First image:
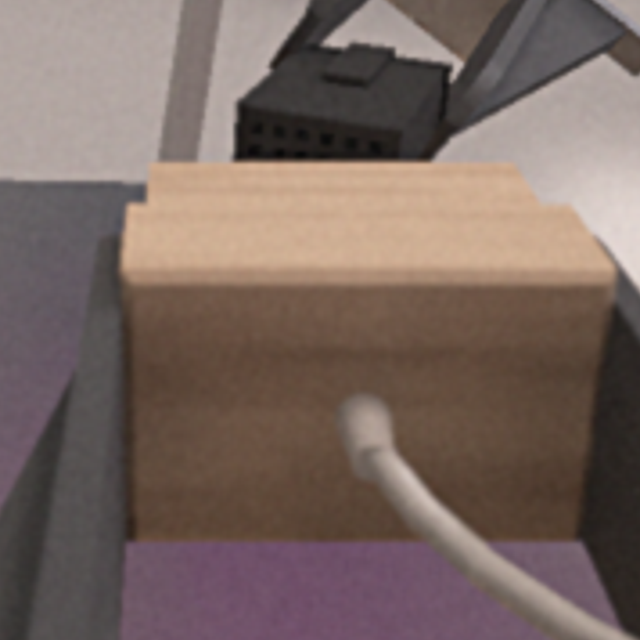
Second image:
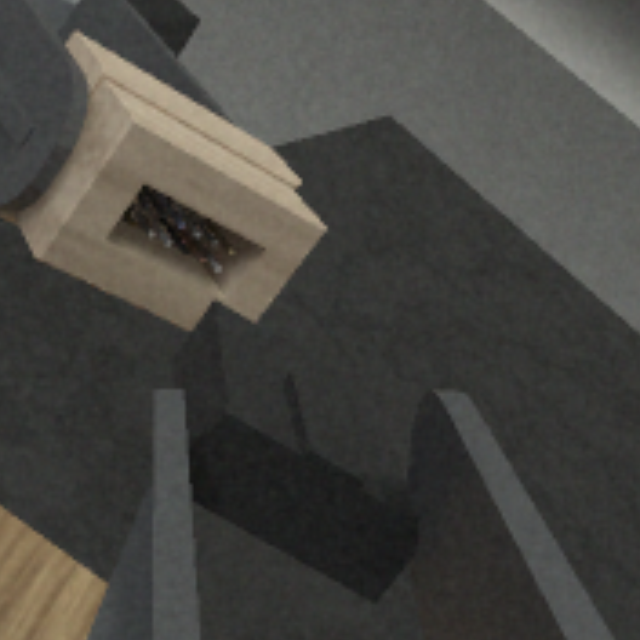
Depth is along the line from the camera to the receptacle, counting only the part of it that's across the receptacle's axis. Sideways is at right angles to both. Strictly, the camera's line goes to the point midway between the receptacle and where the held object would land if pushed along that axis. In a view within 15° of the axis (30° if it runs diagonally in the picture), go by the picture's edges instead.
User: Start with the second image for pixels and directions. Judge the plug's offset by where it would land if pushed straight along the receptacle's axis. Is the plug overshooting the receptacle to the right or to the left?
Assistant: left
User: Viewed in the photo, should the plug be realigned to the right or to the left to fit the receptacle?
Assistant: Right
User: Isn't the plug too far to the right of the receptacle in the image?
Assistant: No
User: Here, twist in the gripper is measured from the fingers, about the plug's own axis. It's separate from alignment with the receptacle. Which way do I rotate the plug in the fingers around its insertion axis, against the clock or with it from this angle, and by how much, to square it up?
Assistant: Against the clock, 32°
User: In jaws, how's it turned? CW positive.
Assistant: +32°
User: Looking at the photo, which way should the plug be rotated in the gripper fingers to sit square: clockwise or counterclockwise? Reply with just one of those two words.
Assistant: counterclockwise
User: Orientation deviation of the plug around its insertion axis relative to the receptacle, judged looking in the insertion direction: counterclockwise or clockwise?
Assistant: counterclockwise
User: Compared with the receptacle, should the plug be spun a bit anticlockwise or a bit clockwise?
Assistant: clockwise
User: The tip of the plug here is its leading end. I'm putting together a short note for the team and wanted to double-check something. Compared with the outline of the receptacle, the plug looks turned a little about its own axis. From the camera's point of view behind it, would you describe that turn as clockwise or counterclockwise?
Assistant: Counterclockwise
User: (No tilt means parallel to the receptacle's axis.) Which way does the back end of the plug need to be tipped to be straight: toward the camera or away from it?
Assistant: The back end needs to be tipped away from the camera.
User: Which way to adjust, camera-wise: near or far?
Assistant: Far.
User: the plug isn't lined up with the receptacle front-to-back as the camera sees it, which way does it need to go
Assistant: back, away from the camera
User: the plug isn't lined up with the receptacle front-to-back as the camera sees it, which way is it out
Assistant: forward, toward the camera
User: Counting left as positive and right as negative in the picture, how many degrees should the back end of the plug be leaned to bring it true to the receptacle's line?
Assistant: -9°
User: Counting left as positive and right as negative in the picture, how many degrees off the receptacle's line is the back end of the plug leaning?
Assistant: 9°
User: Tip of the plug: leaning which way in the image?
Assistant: Right
